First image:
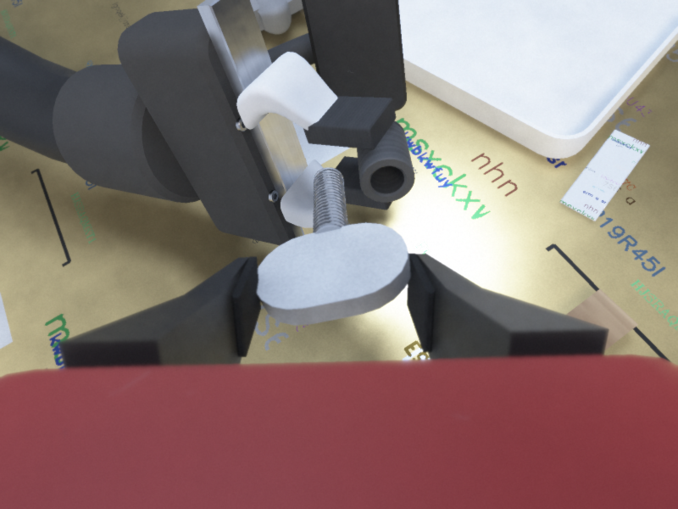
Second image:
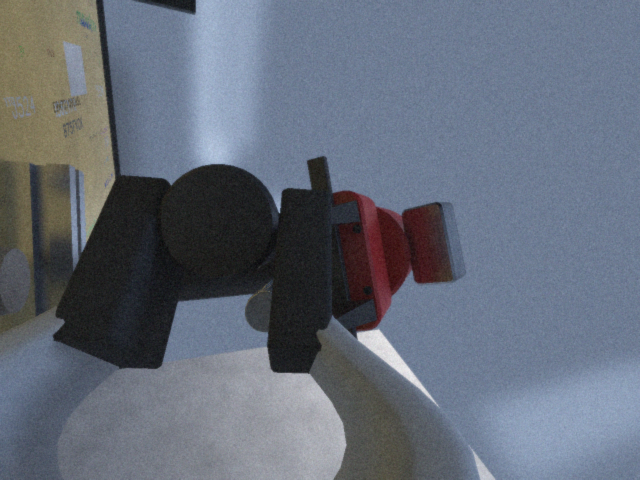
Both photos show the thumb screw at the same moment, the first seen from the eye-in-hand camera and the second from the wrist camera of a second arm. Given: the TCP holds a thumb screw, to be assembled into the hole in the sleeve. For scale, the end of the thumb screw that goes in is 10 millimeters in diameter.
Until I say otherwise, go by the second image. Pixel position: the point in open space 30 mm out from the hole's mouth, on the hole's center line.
[258, 235]
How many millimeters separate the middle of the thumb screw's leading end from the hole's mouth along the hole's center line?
1 mm
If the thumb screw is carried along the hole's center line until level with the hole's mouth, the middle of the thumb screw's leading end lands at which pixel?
[264, 312]
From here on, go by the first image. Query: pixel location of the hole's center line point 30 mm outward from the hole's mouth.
[398, 245]
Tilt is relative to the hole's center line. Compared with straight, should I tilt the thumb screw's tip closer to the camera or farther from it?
Closer to the camera.
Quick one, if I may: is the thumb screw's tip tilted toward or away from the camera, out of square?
Away
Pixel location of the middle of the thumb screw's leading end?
[328, 180]
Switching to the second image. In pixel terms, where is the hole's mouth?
[243, 231]
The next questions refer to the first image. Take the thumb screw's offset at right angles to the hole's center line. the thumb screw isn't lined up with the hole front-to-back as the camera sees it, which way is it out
forward, toward the camera
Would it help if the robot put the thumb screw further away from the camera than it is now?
Yes
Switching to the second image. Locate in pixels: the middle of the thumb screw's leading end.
[265, 312]
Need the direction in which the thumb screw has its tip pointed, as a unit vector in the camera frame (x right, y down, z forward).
[-0.01, 0.00, -1.00]
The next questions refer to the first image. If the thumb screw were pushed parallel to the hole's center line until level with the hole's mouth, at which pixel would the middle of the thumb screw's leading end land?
[328, 178]
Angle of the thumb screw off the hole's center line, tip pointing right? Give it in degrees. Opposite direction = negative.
-1.2
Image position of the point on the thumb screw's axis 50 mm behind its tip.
[332, 287]
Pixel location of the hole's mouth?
[387, 181]
